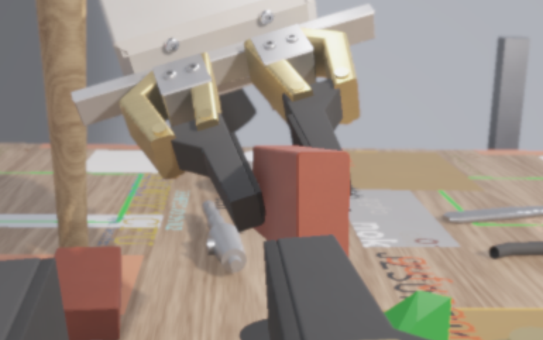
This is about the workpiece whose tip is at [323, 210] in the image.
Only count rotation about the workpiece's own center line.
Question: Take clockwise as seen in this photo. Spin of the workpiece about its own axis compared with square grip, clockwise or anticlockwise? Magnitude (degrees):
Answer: 17° clockwise
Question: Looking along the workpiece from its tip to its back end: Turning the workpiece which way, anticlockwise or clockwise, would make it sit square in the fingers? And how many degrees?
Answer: 17° anticlockwise
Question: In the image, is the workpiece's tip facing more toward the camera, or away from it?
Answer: toward
